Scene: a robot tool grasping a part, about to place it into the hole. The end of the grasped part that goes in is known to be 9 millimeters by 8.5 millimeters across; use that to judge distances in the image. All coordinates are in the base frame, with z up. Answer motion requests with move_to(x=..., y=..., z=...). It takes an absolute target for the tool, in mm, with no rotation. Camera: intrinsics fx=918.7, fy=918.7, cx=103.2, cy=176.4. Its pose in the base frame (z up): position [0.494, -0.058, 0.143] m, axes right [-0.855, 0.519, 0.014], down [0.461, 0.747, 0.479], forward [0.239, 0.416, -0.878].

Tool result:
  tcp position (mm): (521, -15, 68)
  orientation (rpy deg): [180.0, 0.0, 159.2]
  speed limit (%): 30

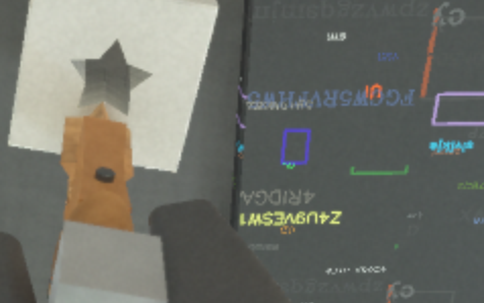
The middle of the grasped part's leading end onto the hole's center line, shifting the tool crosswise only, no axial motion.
move_to(x=516, y=-20, z=68)
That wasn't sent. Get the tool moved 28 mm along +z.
move_to(x=521, y=-15, z=96)
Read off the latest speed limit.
30%
